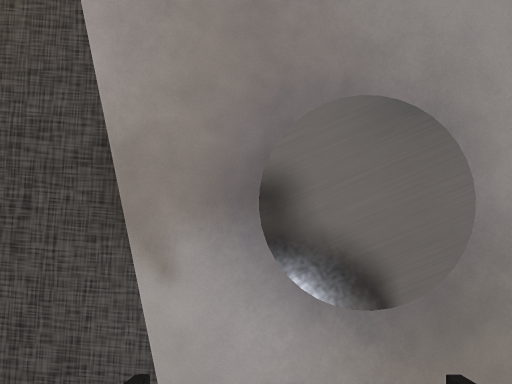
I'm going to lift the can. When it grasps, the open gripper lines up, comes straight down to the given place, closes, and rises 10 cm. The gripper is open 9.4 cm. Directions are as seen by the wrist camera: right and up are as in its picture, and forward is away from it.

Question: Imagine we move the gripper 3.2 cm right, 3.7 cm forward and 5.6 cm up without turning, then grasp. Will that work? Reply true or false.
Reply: true

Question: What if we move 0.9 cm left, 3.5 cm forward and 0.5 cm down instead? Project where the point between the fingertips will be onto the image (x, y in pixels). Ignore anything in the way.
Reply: (267, 355)

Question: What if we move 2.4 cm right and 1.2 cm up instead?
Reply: (370, 344)
